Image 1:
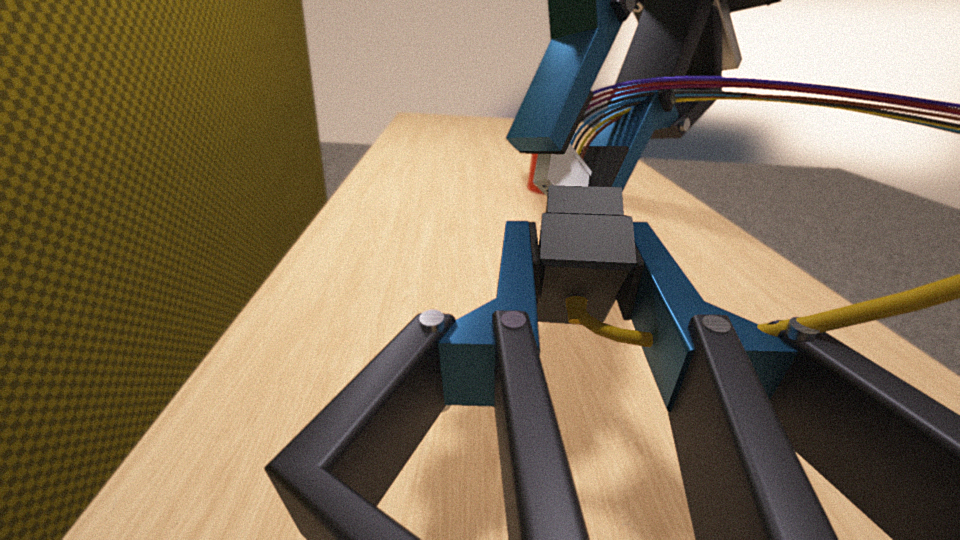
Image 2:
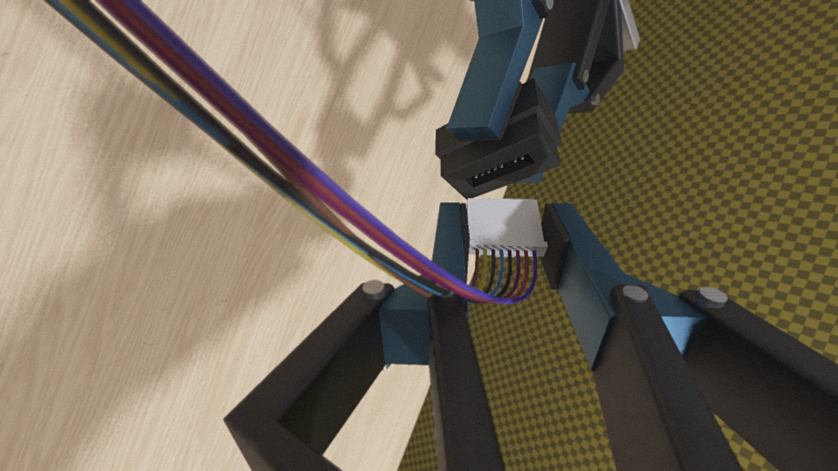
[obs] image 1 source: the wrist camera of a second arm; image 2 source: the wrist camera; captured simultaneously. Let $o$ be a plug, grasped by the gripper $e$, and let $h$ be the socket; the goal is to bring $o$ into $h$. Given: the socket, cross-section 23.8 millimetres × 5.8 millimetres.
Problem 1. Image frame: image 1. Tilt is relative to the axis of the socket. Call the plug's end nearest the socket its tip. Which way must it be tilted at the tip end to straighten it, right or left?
right
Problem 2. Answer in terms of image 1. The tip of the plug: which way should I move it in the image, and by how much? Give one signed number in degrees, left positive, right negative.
-6°
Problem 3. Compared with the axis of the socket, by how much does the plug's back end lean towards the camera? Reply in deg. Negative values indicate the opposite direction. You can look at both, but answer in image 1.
2
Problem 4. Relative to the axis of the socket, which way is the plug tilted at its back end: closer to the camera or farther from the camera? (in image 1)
Closer
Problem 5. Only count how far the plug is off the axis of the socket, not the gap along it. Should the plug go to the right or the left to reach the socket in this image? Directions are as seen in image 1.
The right
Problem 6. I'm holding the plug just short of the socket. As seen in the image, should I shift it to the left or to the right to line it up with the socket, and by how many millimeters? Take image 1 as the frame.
To the right, 4.7 mm
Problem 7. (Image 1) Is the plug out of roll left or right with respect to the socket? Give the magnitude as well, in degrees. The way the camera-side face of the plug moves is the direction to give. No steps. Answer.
35° left
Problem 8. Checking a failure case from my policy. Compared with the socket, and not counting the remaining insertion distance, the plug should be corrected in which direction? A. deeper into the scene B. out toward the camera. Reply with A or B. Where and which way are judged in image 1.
B
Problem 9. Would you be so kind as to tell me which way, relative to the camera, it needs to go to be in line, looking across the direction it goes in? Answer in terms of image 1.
Toward the camera
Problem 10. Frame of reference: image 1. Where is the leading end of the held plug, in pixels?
[559, 201]
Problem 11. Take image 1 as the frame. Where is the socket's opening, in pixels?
[575, 225]
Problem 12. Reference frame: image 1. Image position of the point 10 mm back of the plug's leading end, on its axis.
[563, 175]
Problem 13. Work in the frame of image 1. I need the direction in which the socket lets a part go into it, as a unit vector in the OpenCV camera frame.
[-0.10, 0.89, -0.45]
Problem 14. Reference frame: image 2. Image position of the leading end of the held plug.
[500, 203]
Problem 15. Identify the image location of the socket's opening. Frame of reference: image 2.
[498, 171]
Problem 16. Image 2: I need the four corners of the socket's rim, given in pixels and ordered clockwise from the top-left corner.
[464, 179], [528, 153], [535, 163], [472, 187]
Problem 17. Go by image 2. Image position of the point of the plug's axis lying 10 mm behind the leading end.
[503, 226]
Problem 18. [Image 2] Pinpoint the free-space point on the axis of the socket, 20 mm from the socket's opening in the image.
[502, 221]
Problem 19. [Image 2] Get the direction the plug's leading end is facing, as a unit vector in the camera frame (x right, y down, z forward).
[0.06, -0.81, 0.59]
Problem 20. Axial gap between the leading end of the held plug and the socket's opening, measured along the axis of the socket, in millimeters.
9.7 mm
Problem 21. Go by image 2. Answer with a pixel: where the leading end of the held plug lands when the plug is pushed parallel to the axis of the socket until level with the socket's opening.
[499, 180]
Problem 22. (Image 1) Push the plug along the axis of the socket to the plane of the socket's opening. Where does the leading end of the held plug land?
[559, 228]
